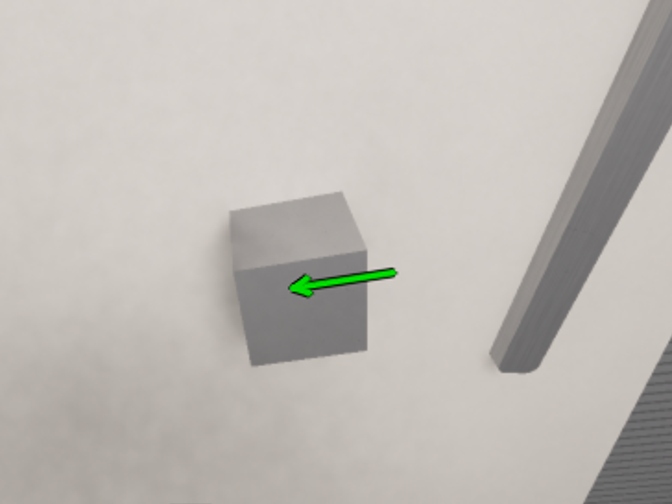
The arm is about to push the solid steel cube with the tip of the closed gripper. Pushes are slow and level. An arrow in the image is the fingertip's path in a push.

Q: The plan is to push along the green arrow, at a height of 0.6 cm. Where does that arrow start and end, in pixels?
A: From (393, 272) to (293, 288)

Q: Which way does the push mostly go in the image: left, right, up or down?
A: left

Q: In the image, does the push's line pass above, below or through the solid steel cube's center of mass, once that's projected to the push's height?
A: Below it

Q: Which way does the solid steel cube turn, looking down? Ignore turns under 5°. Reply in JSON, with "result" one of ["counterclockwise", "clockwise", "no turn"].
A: {"result": "clockwise"}
